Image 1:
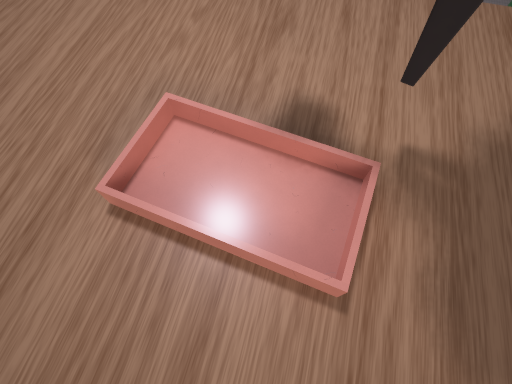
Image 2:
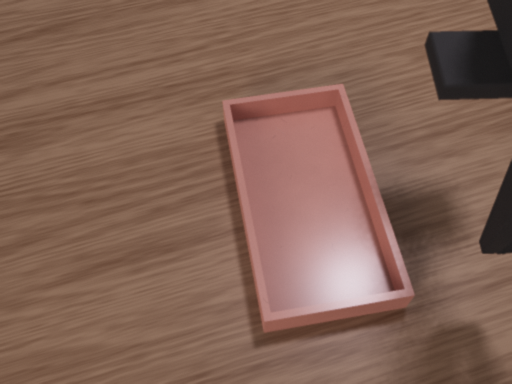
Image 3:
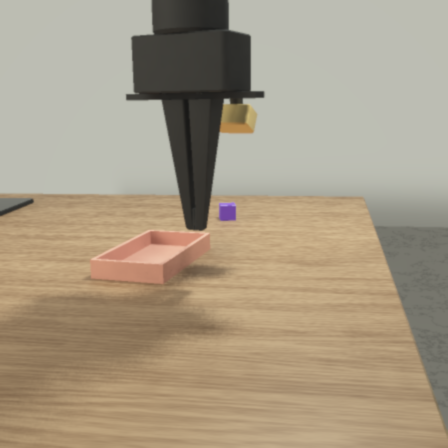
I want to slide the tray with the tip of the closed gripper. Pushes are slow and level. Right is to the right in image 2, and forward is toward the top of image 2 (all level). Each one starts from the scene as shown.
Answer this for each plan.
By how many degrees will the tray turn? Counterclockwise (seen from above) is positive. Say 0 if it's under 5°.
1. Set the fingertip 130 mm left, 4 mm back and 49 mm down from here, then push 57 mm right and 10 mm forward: 29
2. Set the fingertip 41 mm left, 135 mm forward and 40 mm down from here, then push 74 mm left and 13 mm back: 34
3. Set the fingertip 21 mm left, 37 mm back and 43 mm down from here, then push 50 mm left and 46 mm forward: -10
